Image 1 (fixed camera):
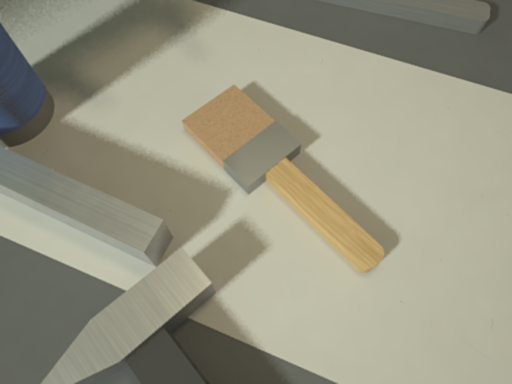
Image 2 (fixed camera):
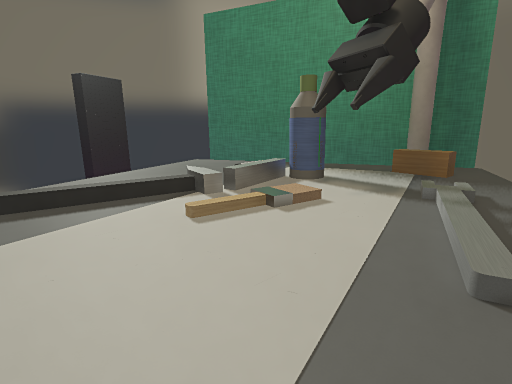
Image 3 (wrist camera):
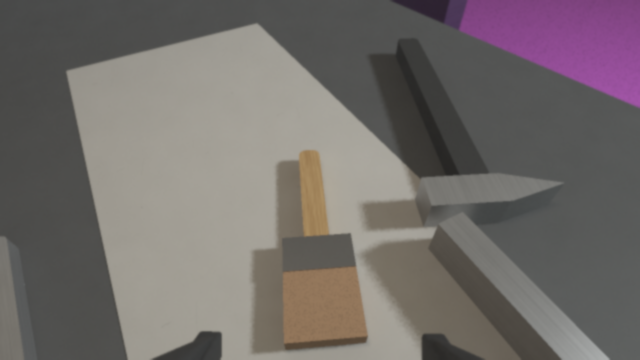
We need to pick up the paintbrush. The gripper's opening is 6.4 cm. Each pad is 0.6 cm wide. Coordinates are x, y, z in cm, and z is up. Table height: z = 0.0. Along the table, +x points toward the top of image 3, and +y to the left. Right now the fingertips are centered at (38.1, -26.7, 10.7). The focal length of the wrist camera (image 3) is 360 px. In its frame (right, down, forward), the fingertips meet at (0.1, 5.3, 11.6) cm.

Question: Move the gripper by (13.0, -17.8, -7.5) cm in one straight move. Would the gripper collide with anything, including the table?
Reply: Yes.

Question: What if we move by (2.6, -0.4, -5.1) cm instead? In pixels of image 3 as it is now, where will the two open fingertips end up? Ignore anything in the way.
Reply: (262, 323) and (396, 324)

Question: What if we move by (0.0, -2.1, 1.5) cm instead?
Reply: (283, 327) and (503, 330)

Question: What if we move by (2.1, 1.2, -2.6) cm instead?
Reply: (215, 311) and (369, 312)
